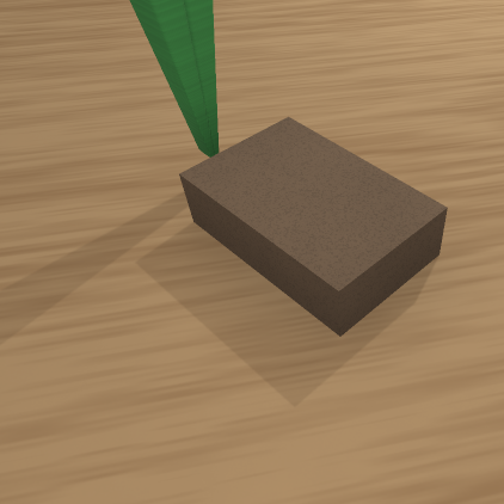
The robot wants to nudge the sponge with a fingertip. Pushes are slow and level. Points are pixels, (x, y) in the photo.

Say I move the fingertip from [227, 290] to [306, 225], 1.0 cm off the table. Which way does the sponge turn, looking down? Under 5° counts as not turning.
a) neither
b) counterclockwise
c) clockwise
a
